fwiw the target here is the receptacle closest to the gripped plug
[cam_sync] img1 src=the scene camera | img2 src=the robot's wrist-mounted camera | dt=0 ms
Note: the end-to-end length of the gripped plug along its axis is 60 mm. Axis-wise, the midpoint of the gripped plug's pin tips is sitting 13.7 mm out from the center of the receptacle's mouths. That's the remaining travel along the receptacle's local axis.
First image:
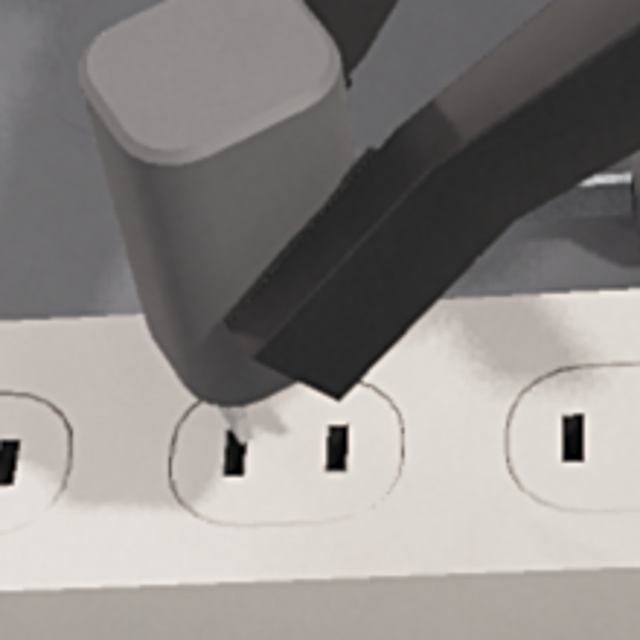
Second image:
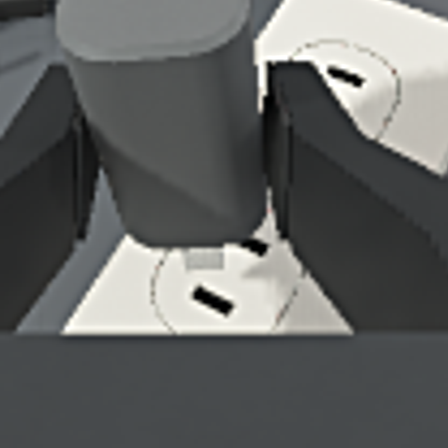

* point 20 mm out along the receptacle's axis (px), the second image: [227, 214]
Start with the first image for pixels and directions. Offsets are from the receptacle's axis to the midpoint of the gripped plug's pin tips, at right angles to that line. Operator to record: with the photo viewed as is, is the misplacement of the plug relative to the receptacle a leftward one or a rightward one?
Rightward
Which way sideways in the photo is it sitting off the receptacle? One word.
right
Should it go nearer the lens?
No
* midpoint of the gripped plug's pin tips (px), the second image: [204, 231]
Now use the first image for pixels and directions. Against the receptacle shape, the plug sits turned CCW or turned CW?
CCW
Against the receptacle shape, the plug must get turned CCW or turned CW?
CW
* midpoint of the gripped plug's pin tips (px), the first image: [282, 401]
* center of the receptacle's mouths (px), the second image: [230, 270]
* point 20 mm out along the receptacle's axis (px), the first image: [263, 344]
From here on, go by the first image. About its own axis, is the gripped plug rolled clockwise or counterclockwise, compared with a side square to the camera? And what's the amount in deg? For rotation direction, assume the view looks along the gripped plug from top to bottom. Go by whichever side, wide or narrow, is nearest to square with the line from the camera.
17.9° counterclockwise
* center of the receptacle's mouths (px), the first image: [286, 450]
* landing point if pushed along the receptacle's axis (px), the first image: [297, 472]
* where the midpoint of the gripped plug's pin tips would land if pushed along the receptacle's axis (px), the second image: [207, 269]
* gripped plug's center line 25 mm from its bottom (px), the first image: [253, 270]
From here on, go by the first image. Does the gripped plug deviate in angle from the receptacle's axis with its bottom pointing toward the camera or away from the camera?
away
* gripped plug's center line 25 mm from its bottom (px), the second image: [186, 144]
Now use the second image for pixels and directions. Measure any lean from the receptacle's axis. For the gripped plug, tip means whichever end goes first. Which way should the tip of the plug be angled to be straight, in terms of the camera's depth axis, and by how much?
Away from the camera, 1.8°
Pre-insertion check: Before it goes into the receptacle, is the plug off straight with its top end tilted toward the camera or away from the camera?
Its top end is tilted 1.8° away from the camera.
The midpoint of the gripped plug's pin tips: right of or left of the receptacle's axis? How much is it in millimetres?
3.9 mm left
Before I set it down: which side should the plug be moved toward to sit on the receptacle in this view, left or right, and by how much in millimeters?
Right, 3.9 millimeters
